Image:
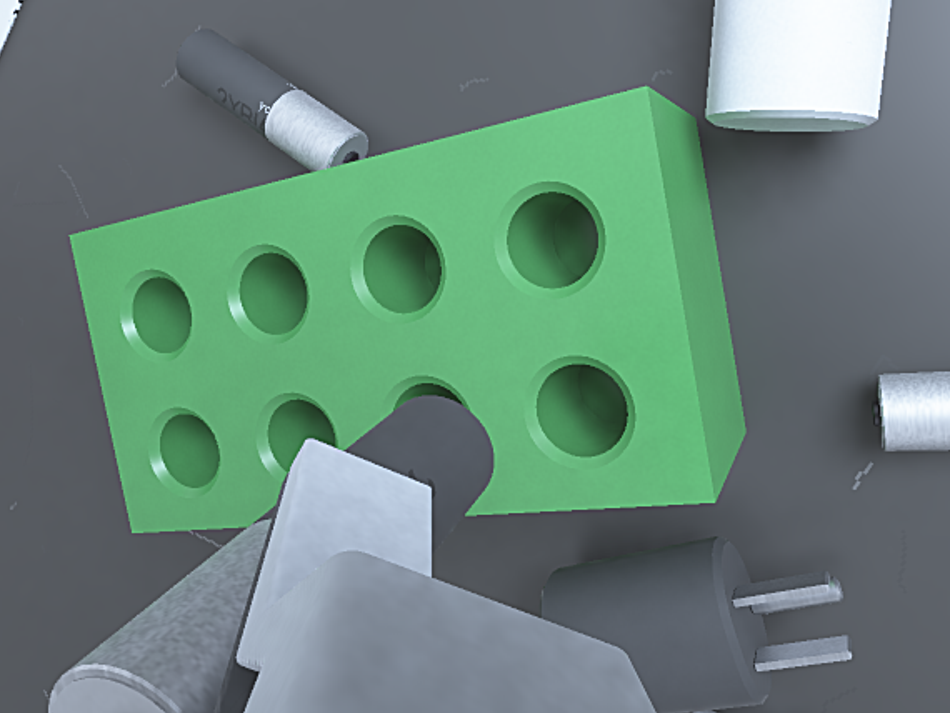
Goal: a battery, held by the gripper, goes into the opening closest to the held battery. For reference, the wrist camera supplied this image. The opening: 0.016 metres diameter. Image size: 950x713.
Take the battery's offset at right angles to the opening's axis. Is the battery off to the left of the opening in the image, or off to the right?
It's off to the left.
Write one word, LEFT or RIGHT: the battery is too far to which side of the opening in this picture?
LEFT
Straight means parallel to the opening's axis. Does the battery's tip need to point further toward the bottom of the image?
Yes
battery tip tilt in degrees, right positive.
-2
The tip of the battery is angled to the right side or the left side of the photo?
It is angled to the left side.
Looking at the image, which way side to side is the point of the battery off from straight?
Left
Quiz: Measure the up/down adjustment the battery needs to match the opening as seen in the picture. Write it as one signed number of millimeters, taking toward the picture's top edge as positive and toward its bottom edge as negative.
-4 mm
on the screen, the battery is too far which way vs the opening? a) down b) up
b
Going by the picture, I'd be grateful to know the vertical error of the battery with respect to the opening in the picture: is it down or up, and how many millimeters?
Up, 4 mm
